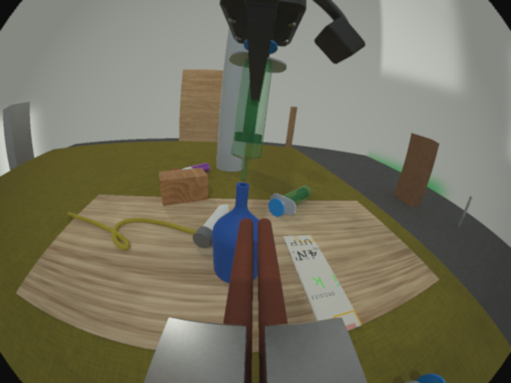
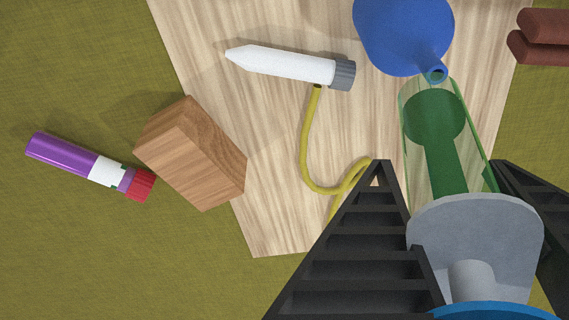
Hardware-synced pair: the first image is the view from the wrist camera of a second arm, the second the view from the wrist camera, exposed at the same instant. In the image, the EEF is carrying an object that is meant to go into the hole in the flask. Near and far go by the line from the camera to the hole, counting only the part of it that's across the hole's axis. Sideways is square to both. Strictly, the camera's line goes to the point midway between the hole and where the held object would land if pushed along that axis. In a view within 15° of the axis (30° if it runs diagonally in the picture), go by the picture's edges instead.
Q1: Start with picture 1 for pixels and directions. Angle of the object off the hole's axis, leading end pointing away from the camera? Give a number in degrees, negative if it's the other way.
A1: -11.5
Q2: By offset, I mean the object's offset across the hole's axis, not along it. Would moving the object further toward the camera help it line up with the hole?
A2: Yes
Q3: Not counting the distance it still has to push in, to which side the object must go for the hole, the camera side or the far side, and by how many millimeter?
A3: To the camera side, 6.0 mm.
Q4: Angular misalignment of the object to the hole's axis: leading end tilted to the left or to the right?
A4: left
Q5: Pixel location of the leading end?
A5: (243, 180)
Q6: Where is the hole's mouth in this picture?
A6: (242, 184)
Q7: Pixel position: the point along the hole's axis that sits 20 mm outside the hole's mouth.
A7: (245, 156)
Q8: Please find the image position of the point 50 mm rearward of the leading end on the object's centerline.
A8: (251, 109)
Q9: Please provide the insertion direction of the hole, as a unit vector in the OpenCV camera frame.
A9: [-0.10, 0.90, 0.41]
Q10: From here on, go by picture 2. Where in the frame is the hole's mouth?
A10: (437, 75)
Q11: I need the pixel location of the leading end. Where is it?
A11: (422, 77)
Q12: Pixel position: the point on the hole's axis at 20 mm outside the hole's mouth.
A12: (456, 101)
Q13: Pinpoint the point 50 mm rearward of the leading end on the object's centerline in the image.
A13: (441, 156)
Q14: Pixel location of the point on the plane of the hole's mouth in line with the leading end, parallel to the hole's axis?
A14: (421, 76)
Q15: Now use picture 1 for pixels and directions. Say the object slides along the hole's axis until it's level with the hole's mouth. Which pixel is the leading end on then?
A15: (243, 181)
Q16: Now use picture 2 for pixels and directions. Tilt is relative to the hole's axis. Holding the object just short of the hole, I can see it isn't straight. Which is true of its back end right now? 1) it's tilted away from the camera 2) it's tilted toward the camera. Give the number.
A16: 2
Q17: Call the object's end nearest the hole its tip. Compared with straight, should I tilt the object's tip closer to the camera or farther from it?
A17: Closer to the camera.
